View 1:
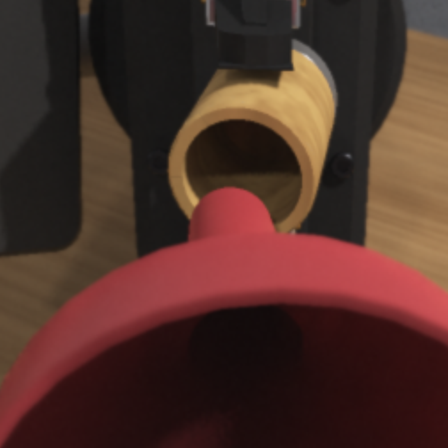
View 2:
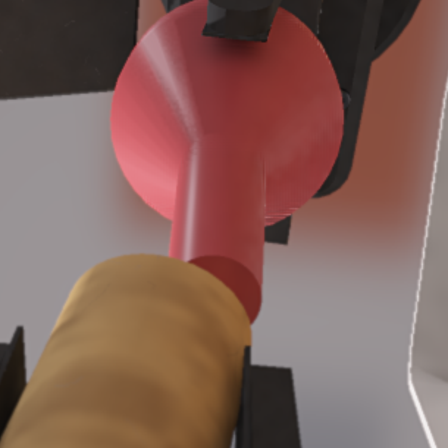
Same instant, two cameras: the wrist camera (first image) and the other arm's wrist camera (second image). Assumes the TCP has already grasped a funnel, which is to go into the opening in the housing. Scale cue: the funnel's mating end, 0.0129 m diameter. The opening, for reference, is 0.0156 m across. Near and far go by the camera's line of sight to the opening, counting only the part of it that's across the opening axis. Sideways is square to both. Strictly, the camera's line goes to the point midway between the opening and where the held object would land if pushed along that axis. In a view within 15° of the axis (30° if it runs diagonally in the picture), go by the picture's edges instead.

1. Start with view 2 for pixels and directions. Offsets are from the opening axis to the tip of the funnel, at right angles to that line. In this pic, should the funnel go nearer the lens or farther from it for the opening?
Farther
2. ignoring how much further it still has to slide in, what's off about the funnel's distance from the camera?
it's too close
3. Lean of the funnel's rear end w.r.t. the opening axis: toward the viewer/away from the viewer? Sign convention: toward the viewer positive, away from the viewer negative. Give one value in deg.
-13
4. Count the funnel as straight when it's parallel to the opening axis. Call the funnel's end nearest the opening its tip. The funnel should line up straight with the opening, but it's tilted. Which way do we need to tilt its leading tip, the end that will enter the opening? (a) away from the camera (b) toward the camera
a
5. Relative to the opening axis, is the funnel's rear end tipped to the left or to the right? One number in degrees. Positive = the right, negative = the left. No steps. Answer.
-5
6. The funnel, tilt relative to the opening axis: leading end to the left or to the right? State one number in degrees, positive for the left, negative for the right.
-5
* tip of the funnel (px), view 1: (230, 227)
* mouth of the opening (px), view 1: (242, 178)
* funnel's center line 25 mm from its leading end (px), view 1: (240, 300)
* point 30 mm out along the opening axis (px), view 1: (197, 286)
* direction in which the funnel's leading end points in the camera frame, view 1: [-0.15, -0.45, 0.88]
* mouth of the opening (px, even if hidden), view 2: (159, 327)
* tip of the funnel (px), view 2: (212, 299)
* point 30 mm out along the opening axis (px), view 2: (209, 176)
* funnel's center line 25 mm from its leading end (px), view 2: (219, 209)
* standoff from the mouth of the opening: 5 mm
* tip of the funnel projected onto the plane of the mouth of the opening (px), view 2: (204, 329)
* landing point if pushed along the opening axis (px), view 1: (236, 211)
